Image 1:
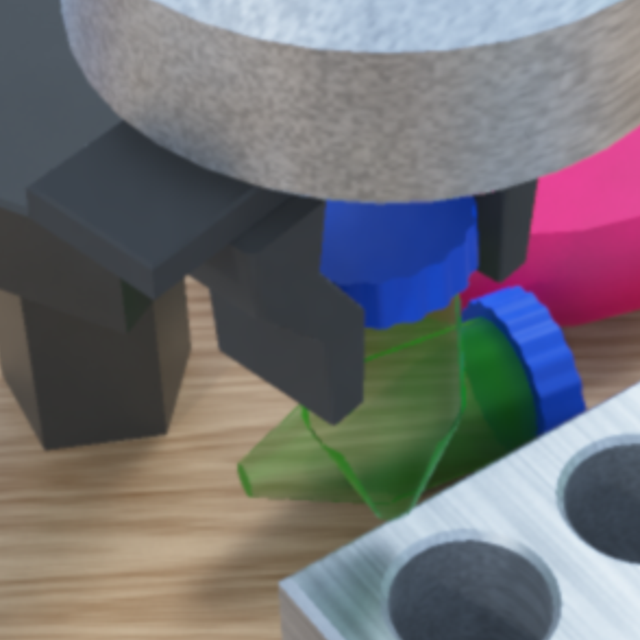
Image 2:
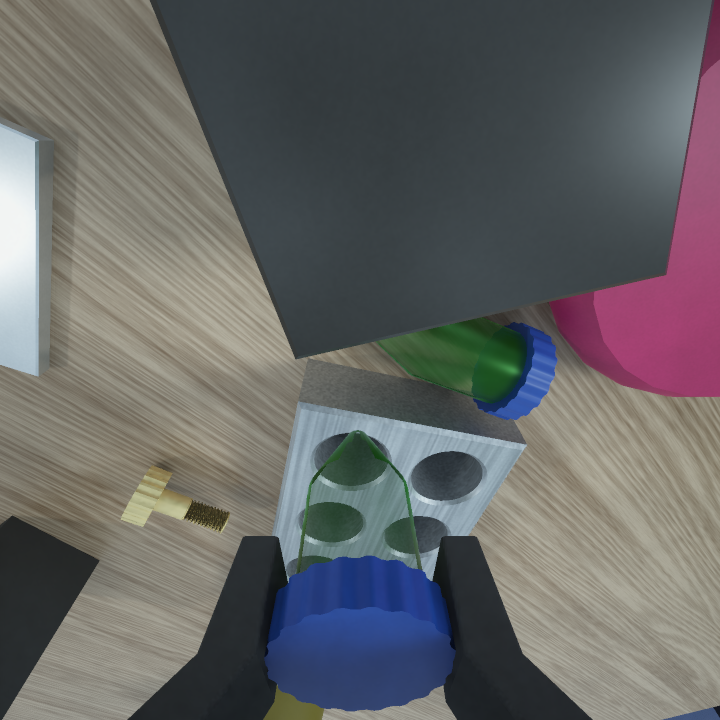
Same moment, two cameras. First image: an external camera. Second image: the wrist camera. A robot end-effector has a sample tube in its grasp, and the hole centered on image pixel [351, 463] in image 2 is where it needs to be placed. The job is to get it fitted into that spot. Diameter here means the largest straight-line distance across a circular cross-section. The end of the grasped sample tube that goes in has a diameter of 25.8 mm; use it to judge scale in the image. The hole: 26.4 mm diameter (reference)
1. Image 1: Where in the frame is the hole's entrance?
[470, 598]
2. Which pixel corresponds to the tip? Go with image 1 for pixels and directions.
[392, 506]
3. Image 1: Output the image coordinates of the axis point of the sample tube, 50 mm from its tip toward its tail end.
[370, 267]
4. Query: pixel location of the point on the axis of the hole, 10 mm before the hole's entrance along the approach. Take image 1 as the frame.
[471, 558]
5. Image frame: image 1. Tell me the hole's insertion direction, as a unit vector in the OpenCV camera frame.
[0.06, 0.76, 0.65]
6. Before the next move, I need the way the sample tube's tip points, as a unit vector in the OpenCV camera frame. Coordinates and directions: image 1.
[0.12, 0.80, 0.59]
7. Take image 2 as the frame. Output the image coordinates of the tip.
[357, 438]
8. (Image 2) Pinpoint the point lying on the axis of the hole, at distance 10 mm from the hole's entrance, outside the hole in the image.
[350, 486]
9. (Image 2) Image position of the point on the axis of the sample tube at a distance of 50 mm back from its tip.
[359, 603]
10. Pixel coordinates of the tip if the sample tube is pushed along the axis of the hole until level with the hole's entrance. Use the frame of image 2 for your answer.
[357, 424]
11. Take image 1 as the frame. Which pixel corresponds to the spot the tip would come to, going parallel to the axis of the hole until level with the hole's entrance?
[393, 533]
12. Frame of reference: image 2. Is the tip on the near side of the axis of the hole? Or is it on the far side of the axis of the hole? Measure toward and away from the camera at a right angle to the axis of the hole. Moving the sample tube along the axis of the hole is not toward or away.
near side
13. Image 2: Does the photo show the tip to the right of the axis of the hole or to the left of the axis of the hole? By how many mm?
right, 2.0 mm
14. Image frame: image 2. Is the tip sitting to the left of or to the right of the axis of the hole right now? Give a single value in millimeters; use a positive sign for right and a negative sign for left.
2.0
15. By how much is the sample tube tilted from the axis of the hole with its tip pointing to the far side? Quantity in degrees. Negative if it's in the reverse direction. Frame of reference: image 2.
5
